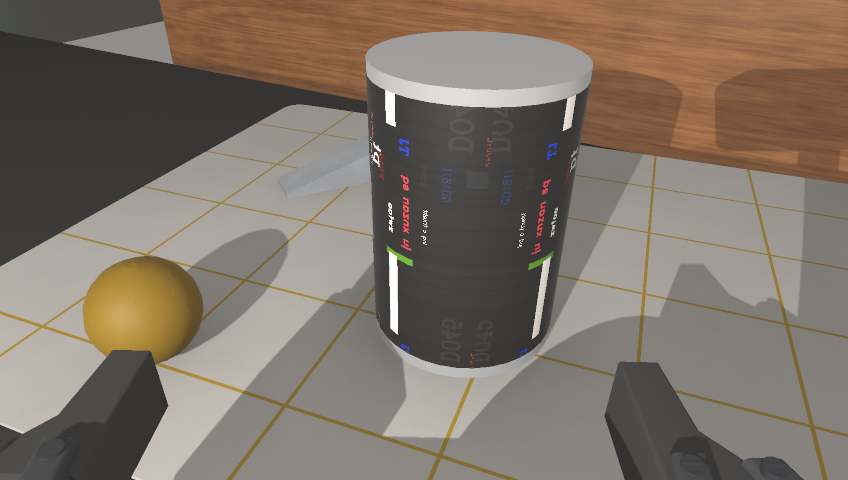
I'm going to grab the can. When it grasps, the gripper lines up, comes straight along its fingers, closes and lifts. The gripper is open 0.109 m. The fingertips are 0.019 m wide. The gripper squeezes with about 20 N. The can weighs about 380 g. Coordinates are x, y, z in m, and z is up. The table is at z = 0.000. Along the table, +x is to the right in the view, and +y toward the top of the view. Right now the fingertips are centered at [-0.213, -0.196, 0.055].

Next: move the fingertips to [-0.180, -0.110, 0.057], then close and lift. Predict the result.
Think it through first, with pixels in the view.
Open fingertips: [338, 206] and [635, 212]
Their height above the table: 0.057 m
Way in: clear.
The fingers overlap it by 0.028 m from their tips.
Width at the pads: 0.071 m
Once gripped, the pads press on it about 10° from head-on.
Weight: about 380 g
Center of mass: [468, 202]
The pads can hold that.
Answer: It's held firmly, and lifts cleanly.

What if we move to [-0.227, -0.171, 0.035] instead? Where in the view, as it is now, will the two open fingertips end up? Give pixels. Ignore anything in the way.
[159, 368] and [527, 377]

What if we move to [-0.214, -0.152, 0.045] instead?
[217, 301] and [562, 309]

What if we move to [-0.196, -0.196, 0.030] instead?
[246, 448] and [657, 458]
